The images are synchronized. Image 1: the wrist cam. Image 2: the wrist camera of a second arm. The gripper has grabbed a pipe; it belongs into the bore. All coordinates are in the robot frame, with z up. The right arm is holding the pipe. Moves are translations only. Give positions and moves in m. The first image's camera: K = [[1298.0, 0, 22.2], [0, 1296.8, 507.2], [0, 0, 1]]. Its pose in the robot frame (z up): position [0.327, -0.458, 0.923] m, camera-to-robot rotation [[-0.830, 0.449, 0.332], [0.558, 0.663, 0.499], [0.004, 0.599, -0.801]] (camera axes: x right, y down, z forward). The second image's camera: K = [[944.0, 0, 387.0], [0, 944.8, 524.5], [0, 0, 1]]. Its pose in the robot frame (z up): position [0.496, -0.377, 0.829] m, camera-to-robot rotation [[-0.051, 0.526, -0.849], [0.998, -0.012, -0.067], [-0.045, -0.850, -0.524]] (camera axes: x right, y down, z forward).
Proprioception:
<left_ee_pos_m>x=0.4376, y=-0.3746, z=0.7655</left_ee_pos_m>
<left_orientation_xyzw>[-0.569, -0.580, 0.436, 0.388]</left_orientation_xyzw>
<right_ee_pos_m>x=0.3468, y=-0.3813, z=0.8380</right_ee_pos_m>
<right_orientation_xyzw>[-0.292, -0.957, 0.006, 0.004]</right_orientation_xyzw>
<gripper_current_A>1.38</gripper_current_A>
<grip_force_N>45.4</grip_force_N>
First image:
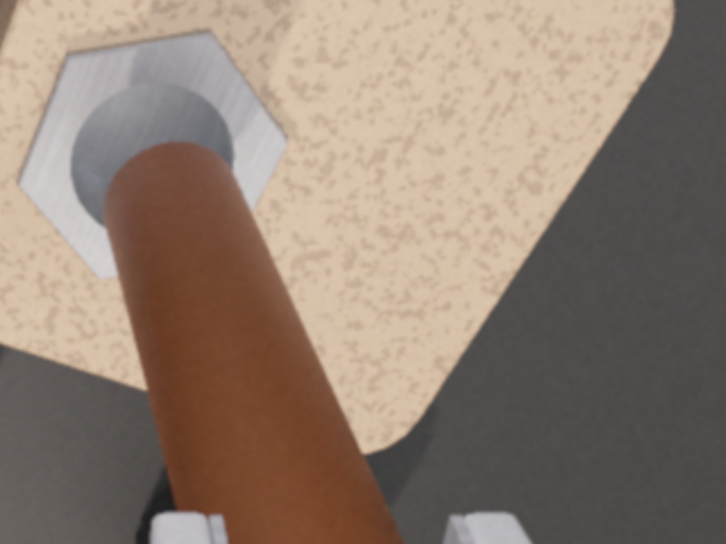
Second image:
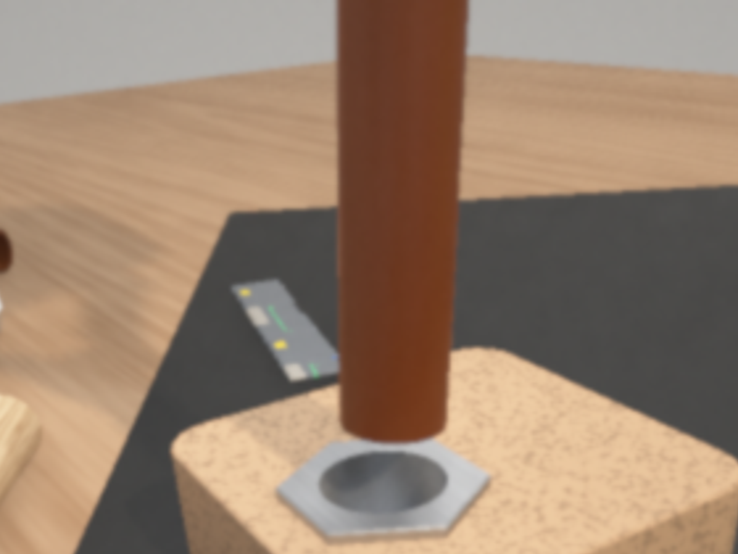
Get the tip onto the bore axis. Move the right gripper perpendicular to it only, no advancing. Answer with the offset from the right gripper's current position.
x=0.0006, y=-0.0023, z=0.0000
